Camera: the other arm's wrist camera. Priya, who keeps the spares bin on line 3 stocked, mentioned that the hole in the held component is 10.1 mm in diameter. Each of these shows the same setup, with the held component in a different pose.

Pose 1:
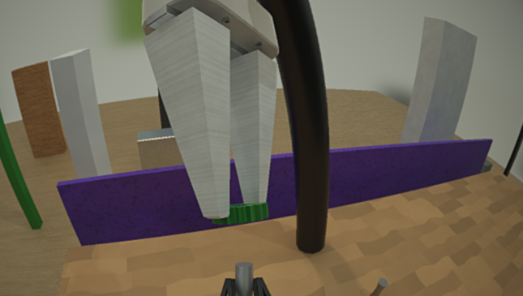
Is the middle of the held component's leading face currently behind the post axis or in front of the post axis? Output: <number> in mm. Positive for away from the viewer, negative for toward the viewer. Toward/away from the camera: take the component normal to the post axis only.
1.2
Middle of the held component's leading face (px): (240, 219)
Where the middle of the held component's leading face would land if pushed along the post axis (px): (241, 263)

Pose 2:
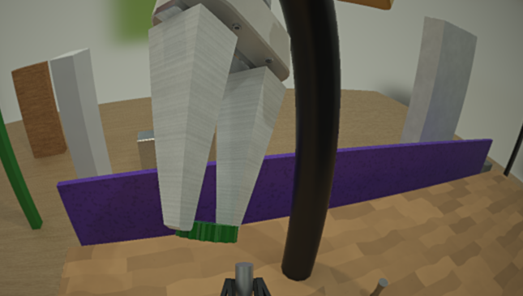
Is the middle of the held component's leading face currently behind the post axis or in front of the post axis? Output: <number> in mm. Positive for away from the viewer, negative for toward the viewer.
-12.3
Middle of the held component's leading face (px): (206, 238)
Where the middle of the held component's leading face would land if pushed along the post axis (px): (207, 271)

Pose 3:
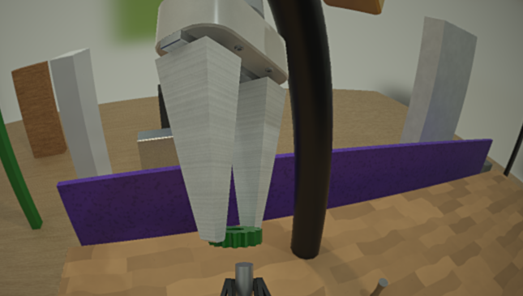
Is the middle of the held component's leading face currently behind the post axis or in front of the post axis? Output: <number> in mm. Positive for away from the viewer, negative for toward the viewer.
7.9
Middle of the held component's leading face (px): (235, 242)
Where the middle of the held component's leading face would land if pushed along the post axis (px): (235, 260)

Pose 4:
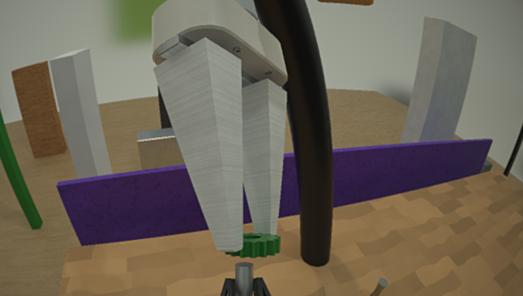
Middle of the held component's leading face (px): (252, 251)
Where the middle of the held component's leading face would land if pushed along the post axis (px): (252, 264)

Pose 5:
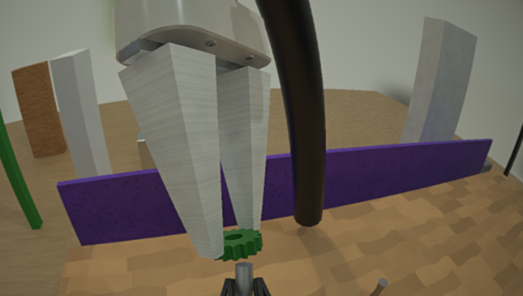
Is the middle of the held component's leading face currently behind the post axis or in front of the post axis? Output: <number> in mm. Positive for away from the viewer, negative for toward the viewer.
3.4
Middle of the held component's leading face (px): (235, 250)
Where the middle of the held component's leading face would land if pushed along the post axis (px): (235, 262)
